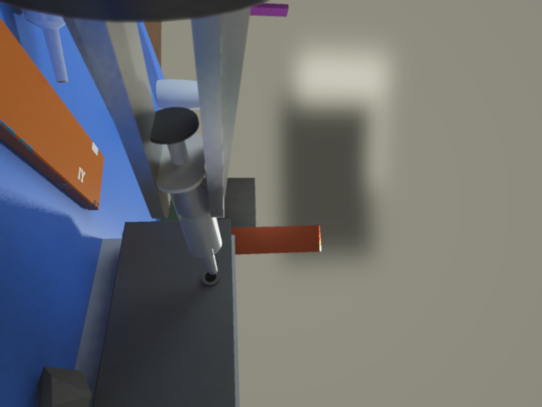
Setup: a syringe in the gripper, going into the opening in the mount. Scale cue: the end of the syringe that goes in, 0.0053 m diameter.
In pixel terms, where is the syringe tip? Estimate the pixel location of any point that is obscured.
[213, 270]
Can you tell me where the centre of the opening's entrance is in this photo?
[210, 276]
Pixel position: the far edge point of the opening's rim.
[209, 271]
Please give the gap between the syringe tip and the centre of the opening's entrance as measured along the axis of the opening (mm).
7 mm
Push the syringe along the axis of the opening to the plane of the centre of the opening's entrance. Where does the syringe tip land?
[213, 277]
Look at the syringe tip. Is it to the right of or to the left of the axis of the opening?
right
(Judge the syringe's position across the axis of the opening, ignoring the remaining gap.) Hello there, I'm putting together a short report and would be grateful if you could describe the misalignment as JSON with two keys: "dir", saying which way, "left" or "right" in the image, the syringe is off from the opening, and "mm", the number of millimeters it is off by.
{"dir": "right", "mm": 2}
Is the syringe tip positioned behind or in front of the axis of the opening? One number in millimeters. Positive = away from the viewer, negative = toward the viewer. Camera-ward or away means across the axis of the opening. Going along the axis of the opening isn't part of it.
-1
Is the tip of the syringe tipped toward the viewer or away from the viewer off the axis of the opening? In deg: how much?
toward, 7 deg
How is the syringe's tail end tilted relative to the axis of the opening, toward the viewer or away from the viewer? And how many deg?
away, 7 deg
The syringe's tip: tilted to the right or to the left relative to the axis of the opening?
right
